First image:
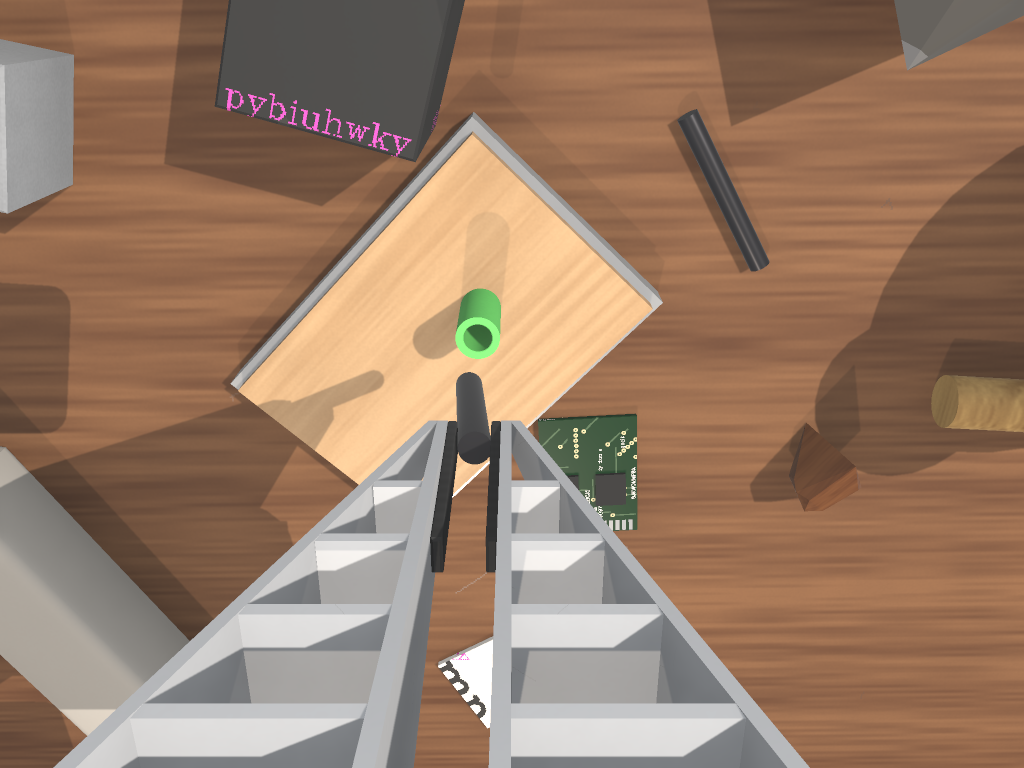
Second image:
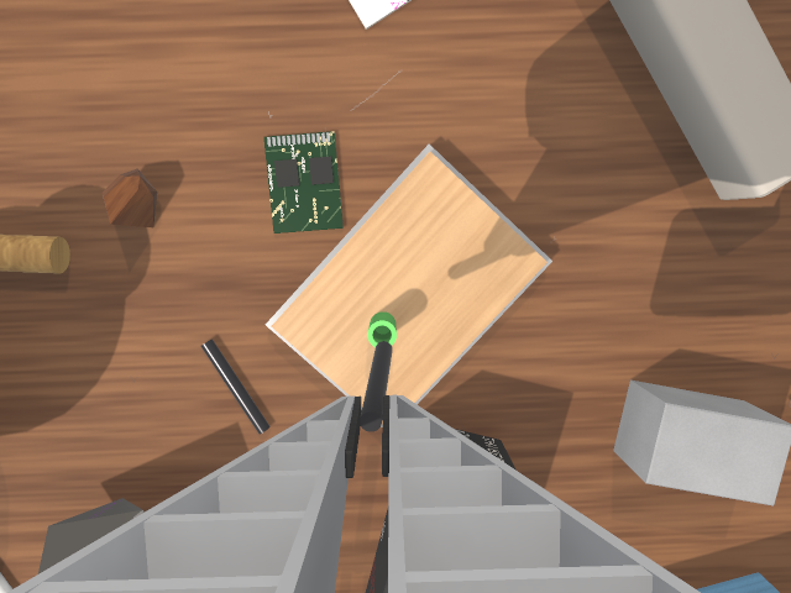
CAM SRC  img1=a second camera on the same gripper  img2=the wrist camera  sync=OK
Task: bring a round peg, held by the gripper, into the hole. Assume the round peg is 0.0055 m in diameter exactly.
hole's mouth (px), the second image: (382, 335)
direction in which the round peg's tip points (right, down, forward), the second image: [0.05, -0.31, 0.95]
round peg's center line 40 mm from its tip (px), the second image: (372, 411)
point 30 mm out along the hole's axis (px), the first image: (472, 390)
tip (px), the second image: (383, 349)
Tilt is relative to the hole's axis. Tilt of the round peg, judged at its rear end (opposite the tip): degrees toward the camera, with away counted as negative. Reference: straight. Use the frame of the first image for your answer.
11°
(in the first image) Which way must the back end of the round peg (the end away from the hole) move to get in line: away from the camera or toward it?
Away from the camera
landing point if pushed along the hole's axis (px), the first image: (473, 339)
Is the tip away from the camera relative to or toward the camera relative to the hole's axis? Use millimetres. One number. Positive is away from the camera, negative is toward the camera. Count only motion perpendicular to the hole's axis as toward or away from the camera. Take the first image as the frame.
0.5
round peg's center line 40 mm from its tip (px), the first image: (474, 439)
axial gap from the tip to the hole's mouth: 26.1 mm
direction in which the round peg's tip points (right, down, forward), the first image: [-0.07, -0.22, 0.97]
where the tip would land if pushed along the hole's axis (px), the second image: (384, 333)
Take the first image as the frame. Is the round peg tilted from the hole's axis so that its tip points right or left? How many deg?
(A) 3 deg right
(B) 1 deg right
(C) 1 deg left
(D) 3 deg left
D
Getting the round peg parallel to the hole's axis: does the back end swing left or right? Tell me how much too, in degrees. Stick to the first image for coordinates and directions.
left, 3 deg
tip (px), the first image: (469, 384)
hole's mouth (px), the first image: (477, 338)
